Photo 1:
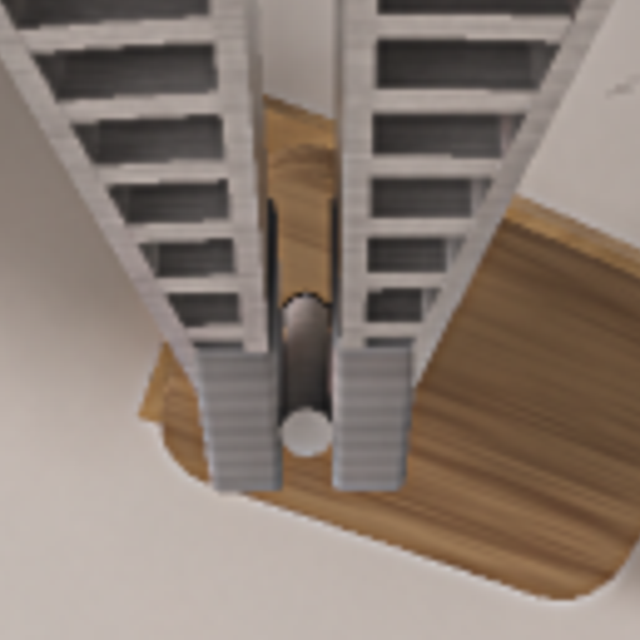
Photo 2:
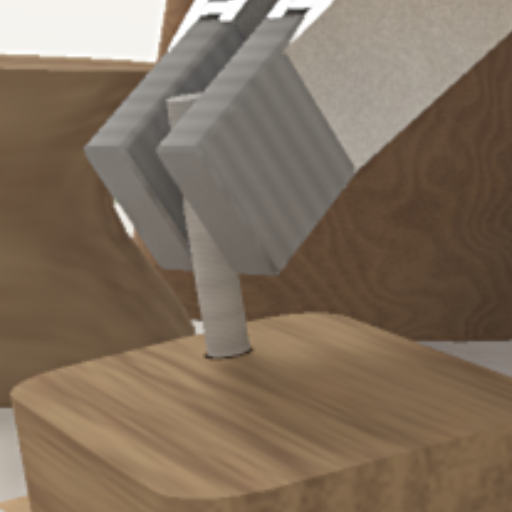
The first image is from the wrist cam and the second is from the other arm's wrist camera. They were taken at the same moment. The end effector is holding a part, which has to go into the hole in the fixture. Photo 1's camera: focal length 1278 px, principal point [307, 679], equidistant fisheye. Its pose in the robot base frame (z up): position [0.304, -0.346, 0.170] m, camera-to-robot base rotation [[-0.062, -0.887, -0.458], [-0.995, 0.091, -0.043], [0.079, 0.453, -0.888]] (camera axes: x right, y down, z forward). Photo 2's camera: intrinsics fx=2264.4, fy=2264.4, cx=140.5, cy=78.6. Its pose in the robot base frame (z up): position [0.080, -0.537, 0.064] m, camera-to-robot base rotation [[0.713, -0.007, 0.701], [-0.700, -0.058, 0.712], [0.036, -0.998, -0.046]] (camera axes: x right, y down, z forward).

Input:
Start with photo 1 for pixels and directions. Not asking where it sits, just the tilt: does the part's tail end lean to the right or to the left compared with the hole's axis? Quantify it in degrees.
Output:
0 degrees

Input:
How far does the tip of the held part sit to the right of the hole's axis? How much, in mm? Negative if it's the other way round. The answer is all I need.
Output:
0

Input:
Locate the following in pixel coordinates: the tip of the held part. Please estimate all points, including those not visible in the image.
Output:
[306, 316]

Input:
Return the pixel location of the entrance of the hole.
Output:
[305, 315]

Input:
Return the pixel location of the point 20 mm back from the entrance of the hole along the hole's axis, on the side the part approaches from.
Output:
[306, 386]

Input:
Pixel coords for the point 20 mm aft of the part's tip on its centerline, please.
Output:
[306, 387]

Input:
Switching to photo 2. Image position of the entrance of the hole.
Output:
[228, 352]

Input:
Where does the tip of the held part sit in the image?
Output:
[228, 350]

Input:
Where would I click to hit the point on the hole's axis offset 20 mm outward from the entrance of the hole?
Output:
[202, 187]

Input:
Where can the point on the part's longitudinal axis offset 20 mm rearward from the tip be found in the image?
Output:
[202, 186]

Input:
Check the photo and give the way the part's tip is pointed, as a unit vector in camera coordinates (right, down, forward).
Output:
[0.16, 0.98, 0.11]

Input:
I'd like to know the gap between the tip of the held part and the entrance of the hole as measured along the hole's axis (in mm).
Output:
0

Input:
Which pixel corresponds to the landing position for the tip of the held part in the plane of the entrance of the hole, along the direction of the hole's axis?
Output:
[229, 352]

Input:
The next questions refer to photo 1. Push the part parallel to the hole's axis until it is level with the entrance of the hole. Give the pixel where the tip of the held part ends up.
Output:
[306, 315]

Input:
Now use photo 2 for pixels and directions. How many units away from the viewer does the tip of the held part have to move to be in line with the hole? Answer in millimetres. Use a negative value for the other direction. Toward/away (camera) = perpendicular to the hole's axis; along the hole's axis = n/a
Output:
0
